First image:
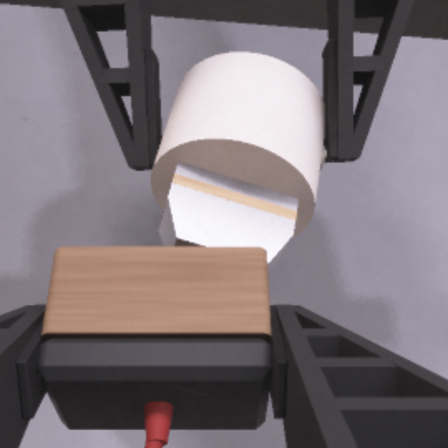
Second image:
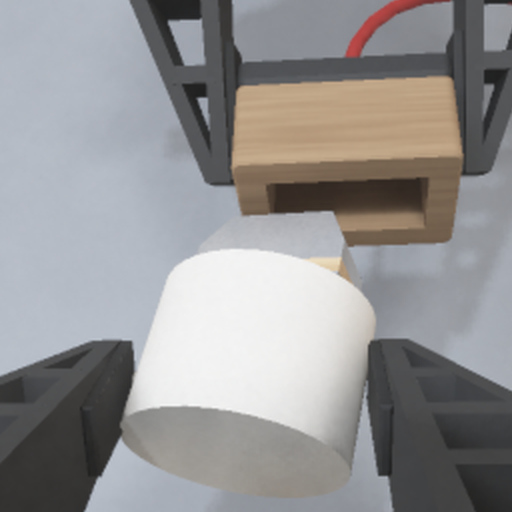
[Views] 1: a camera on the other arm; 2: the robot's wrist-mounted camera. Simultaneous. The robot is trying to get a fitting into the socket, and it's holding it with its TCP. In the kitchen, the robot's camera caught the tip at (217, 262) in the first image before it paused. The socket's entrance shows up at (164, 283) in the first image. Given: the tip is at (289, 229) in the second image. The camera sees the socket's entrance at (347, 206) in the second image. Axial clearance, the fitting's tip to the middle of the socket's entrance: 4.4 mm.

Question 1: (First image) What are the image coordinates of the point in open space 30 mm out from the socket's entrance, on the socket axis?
(170, 161)
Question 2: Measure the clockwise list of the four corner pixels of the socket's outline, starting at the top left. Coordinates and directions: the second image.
(265, 183), (429, 177), (424, 227), (273, 233)
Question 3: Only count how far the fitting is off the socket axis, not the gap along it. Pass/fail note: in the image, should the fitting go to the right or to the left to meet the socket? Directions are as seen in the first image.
To the left
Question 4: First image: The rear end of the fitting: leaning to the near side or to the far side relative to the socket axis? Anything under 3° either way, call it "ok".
ok
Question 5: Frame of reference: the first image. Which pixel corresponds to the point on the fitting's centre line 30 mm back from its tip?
(243, 145)
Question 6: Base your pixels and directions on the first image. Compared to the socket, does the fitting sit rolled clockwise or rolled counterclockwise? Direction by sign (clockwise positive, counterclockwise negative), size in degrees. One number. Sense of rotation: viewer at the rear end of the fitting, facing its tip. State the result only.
-14
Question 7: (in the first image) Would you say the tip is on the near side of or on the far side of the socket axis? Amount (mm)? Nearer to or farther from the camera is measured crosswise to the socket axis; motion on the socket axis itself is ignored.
Near side, 0.7 mm
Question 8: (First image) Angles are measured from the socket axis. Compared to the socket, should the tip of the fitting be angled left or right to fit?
Right.
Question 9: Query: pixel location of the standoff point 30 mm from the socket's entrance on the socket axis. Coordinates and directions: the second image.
(352, 368)
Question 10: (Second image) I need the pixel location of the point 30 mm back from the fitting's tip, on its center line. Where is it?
(249, 394)
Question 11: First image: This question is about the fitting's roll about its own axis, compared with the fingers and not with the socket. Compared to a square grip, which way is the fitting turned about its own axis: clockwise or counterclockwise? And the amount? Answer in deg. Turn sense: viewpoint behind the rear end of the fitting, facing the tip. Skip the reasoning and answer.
Counterclockwise, 17°
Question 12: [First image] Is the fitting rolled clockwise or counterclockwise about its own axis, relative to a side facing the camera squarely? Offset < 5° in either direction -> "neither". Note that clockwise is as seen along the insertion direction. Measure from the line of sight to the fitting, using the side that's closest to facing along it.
Counterclockwise
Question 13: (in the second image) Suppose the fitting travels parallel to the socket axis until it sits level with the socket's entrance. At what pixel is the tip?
(290, 207)
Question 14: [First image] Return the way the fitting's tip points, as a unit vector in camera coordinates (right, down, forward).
[-0.18, 0.83, -0.53]
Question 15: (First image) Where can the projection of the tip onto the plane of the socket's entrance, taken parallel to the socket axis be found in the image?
(217, 282)
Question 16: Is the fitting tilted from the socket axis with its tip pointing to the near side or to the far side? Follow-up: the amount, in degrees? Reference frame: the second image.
0°
